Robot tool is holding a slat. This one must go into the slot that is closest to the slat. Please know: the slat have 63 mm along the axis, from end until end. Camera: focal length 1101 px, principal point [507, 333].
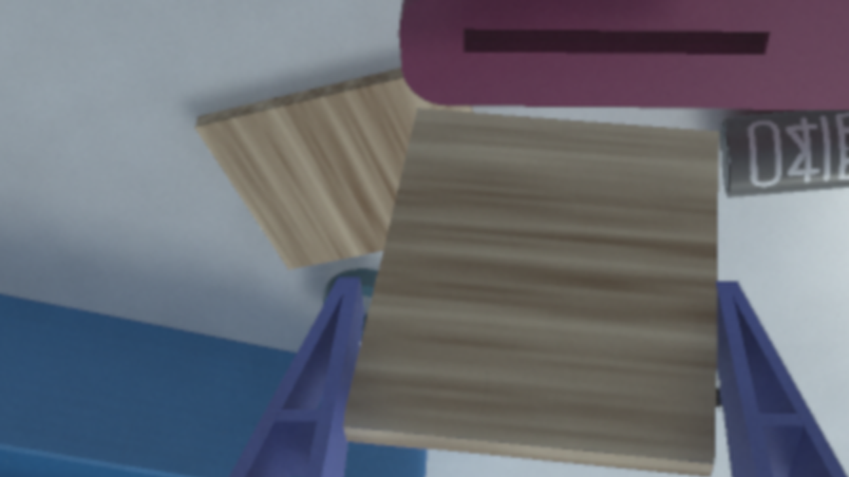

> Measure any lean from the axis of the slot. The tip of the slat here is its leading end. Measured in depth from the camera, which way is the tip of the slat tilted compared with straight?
Toward the camera
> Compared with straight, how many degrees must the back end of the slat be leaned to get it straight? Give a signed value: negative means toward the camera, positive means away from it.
-3°
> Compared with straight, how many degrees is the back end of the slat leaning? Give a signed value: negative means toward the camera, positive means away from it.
+3°
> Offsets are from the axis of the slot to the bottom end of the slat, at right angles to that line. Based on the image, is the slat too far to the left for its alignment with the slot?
Yes
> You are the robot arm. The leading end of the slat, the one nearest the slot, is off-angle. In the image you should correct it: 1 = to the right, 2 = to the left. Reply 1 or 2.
2
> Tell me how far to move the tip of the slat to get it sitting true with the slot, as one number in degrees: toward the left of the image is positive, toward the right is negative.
6°
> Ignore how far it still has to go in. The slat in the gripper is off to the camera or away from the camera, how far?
Away from the camera, 9 mm.
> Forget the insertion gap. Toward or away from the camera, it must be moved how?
Toward the camera
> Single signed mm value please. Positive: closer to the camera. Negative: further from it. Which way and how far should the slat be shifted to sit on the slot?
9
